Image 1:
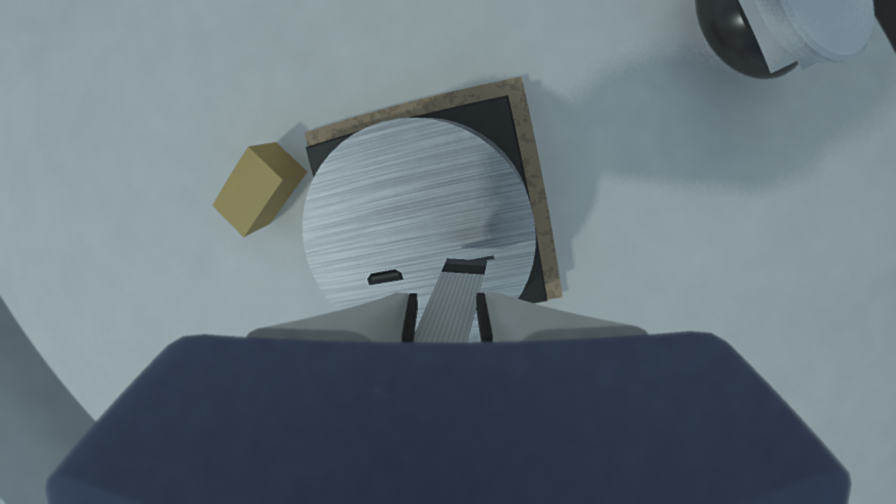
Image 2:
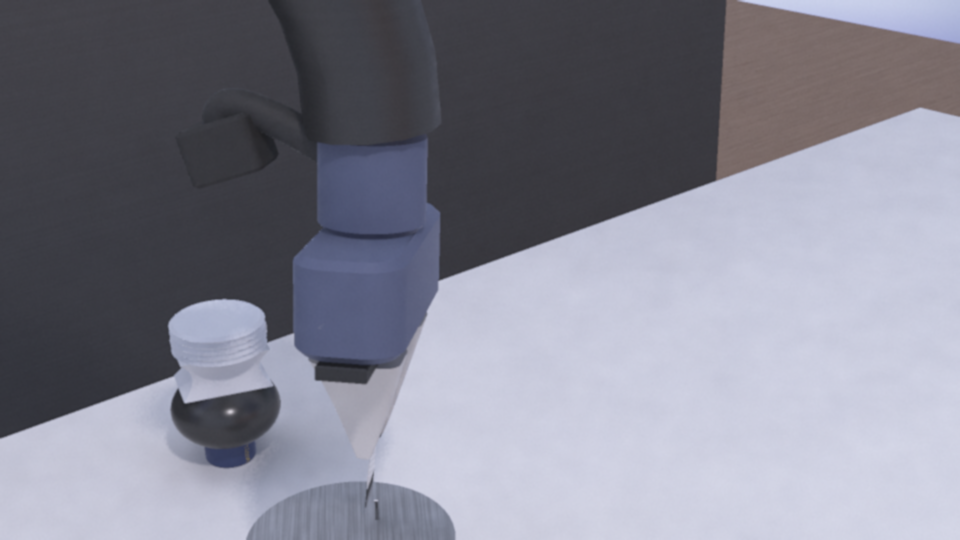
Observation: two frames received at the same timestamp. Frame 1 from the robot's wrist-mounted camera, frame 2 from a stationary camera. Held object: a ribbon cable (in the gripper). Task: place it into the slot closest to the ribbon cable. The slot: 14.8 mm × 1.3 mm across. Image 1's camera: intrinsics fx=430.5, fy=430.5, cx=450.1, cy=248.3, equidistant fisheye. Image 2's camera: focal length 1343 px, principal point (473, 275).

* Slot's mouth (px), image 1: (473, 261)
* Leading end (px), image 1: (467, 260)
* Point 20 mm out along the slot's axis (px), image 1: (469, 281)
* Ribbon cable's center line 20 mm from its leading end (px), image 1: (457, 289)
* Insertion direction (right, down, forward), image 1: [0.12, -0.30, 0.95]
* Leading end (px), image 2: (368, 497)
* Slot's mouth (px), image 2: (376, 509)
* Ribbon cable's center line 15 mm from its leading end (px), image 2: (371, 469)
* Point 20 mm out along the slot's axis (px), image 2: (374, 470)
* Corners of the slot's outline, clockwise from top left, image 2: (374, 500), (377, 500), (378, 519), (375, 519)
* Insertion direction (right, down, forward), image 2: [0.02, 0.91, 0.40]
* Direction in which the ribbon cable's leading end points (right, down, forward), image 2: [-0.11, 0.87, 0.47]
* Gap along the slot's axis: 7.2 mm
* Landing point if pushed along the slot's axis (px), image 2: (369, 511)
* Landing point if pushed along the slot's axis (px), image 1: (468, 253)
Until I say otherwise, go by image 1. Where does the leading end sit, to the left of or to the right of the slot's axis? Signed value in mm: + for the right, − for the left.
-2.3
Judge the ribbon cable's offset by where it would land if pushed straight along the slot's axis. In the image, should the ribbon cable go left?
No
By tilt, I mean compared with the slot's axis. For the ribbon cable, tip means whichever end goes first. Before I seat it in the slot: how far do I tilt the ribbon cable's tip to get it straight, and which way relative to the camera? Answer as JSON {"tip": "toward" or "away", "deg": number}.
{"tip": "away", "deg": 8}
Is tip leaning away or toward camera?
toward
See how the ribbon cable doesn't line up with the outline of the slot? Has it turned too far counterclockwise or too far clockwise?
clockwise
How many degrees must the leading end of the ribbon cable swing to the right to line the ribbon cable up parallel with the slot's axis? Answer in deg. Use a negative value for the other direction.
-2
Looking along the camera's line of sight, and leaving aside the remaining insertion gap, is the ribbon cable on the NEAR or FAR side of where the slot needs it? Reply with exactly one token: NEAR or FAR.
NEAR
